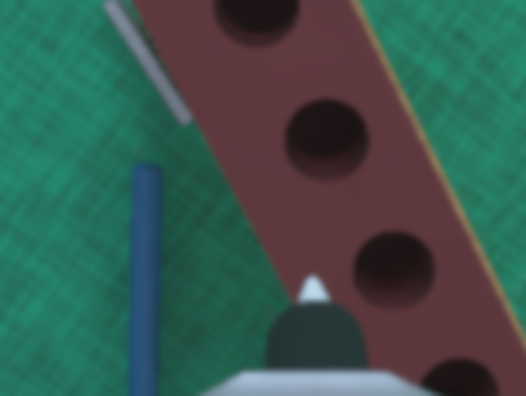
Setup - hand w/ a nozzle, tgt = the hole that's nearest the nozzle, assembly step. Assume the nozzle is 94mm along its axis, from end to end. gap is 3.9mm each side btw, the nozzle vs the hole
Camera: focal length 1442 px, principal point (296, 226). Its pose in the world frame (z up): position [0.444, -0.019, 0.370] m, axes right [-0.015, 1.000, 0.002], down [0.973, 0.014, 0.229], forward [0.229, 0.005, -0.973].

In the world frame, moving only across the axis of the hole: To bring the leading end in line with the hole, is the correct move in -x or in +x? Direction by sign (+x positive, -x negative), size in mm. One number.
-6

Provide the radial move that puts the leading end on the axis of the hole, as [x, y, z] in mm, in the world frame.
[-6.2, 3.4, 0.0]

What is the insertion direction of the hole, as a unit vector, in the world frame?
[0.00, 0.00, -1.00]

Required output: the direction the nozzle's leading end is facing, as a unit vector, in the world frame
[0.00, 0.00, -1.00]

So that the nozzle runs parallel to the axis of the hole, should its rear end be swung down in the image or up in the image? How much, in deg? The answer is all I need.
0.0 degrees

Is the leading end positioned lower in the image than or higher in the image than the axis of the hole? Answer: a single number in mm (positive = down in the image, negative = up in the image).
6

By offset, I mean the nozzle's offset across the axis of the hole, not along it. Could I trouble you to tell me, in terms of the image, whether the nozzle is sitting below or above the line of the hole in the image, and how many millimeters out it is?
Below, 6 mm
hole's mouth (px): (326, 140)
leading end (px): (312, 283)
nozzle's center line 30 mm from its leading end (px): (316, 354)
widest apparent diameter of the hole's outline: 86 px
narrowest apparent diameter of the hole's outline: 84 px
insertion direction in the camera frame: [0.00, -0.23, 0.97]
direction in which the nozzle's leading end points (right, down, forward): [0.00, -0.23, 0.97]
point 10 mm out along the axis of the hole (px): (327, 150)

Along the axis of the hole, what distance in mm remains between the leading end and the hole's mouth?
Can't tell exactly from nearly end-on: about 69 to 96 mm. A side view would settle it.
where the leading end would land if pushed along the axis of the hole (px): (307, 173)
